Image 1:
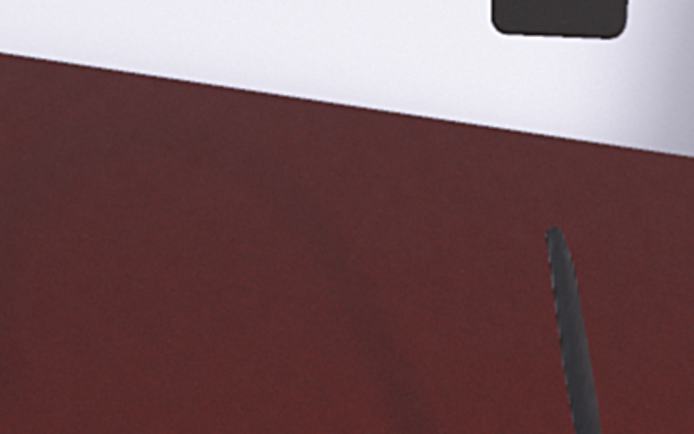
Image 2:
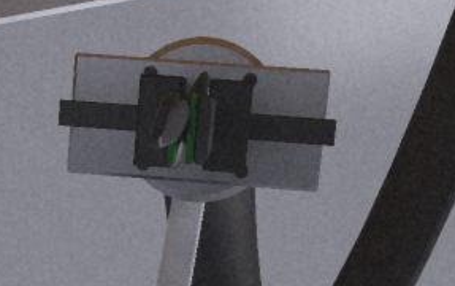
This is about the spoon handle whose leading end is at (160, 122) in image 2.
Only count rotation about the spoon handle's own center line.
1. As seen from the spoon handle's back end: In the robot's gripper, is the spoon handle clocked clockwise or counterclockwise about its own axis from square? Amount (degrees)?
15° counterclockwise
